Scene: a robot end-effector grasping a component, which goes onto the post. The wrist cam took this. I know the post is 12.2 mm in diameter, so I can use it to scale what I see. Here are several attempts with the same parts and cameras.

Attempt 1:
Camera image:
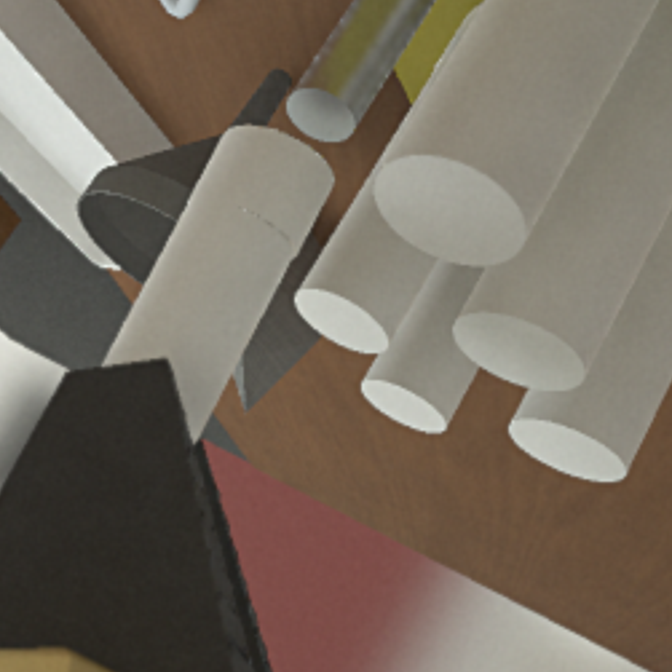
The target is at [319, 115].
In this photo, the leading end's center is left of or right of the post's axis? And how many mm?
left, 2 mm

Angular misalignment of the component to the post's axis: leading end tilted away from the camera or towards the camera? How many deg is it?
towards, 8°

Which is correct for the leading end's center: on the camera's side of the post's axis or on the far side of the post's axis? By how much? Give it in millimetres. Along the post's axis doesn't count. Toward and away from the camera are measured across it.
far side, 1 mm
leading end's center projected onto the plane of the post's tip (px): [307, 113]

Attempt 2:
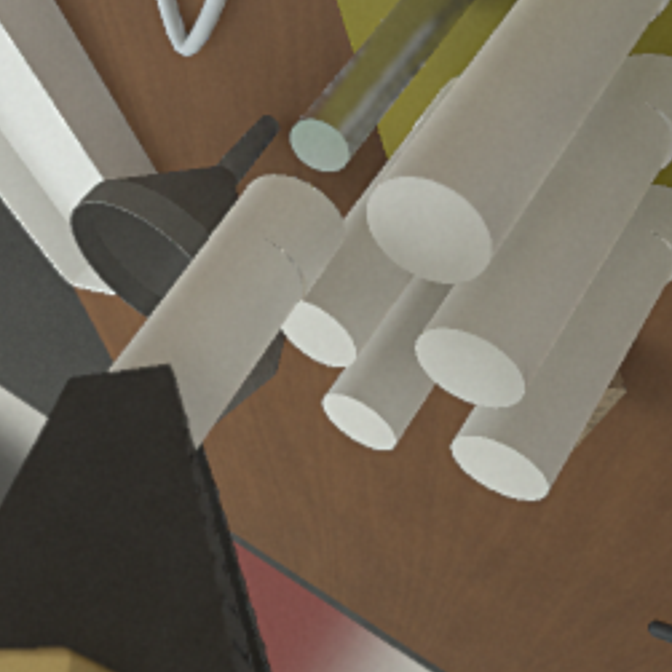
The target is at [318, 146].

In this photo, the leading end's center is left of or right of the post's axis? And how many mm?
right, 4 mm

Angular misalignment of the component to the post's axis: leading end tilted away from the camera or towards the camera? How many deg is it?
0°

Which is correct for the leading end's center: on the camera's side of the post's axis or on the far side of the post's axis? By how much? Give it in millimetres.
far side, 1 mm
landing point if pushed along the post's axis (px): [336, 162]

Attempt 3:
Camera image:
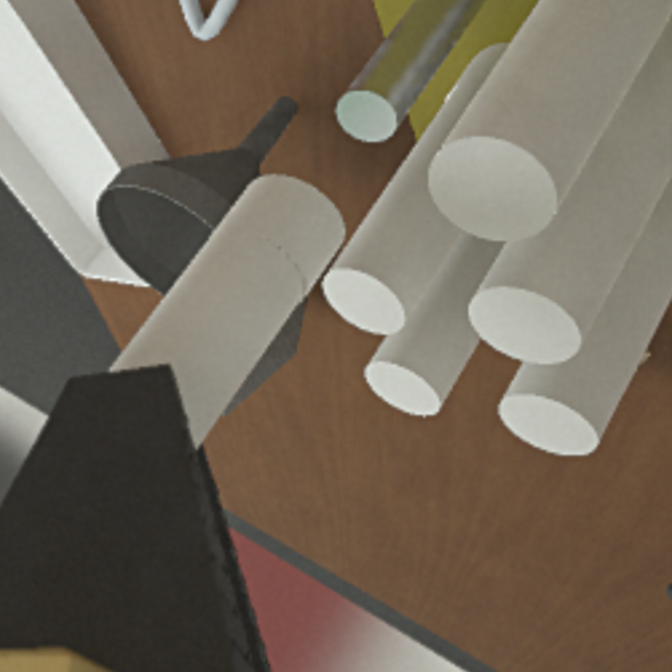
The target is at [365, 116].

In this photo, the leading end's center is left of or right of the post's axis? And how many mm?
0 mm

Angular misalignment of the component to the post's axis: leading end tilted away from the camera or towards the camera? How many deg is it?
0°

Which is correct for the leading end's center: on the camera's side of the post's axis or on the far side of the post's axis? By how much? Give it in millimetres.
0 mm
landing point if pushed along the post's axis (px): [365, 116]

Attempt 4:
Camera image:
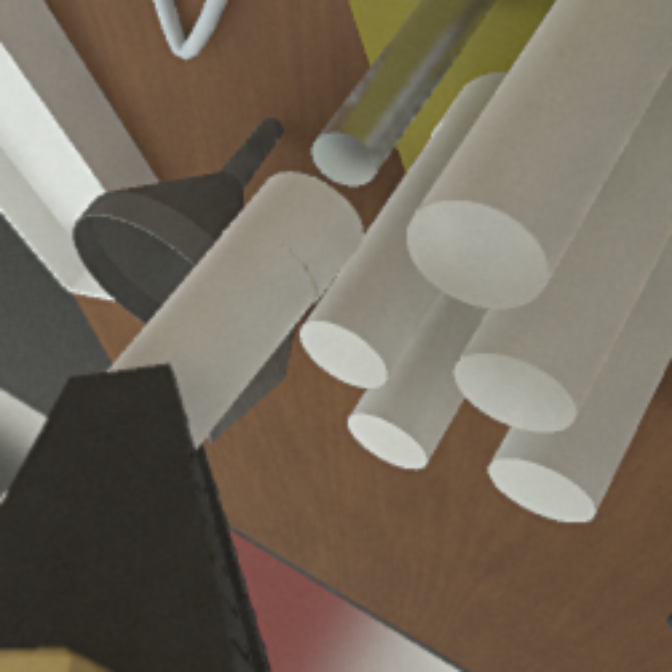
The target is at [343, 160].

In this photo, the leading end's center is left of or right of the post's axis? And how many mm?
right, 1 mm

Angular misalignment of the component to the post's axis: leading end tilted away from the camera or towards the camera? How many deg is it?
towards, 4°

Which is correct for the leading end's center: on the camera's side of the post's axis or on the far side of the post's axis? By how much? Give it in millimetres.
far side, 2 mm
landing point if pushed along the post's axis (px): [343, 170]

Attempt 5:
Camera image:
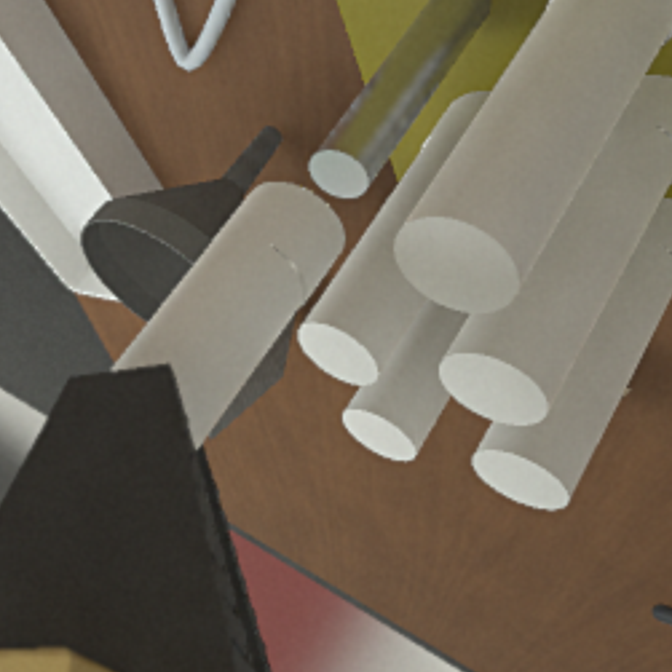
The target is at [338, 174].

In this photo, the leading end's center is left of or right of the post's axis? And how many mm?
left, 1 mm

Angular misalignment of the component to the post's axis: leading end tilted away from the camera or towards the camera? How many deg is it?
away, 2°

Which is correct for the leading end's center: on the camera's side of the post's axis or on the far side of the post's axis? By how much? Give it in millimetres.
camera's side, 2 mm
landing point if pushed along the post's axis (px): [335, 166]

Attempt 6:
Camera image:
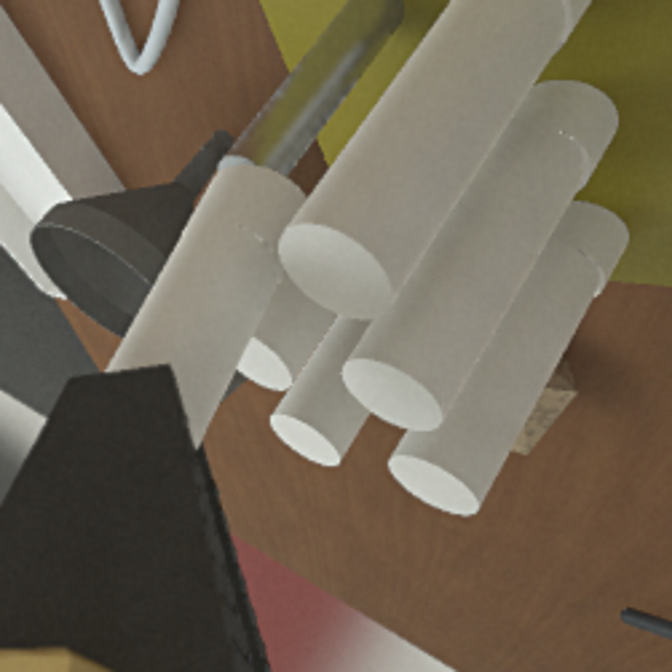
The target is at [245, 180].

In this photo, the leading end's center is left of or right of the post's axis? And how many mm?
right, 5 mm

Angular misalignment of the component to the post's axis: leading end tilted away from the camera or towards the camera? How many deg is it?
away, 3°

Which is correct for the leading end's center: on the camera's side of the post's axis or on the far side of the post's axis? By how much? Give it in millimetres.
camera's side, 3 mm
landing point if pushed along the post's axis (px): [271, 188]

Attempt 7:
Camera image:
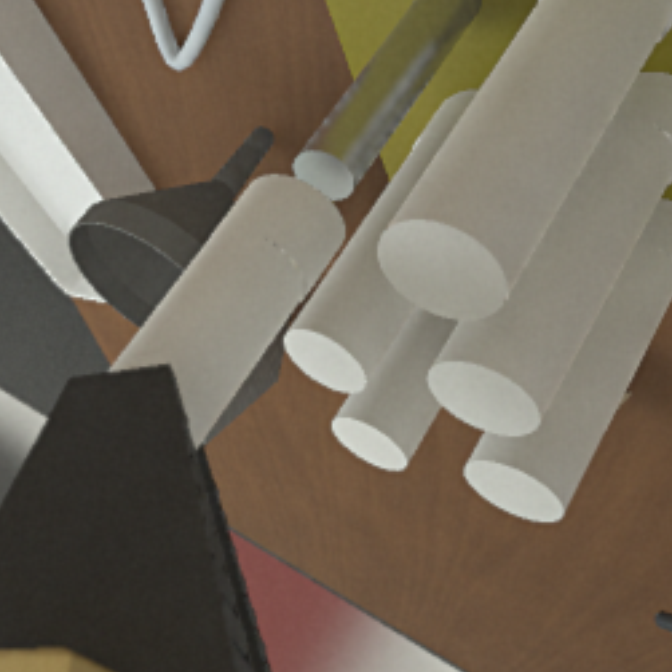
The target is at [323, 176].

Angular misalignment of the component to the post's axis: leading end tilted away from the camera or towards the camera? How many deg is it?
0°

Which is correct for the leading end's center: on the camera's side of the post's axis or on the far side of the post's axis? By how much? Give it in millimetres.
0 mm
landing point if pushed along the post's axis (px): [322, 176]

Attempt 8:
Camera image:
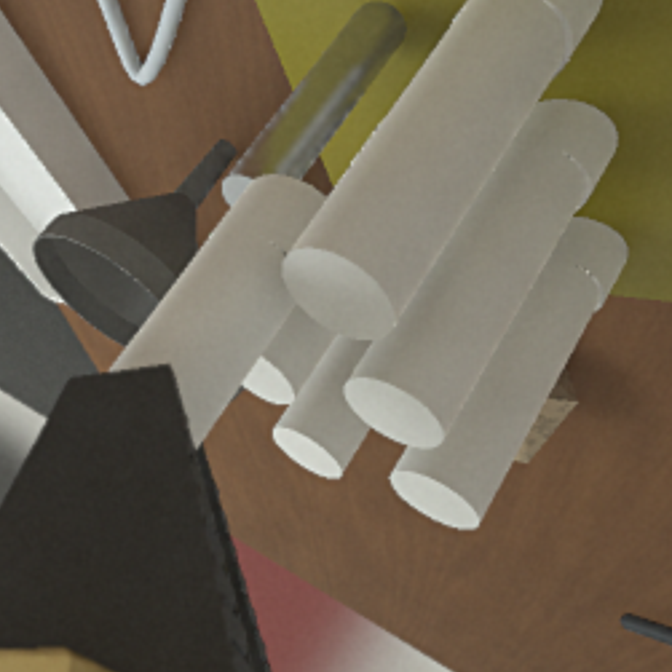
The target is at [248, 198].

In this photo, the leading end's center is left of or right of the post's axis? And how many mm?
right, 9 mm

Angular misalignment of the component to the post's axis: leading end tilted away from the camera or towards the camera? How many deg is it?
0°

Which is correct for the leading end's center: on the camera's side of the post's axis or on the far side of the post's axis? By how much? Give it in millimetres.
camera's side, 7 mm
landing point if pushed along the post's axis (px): [298, 207]
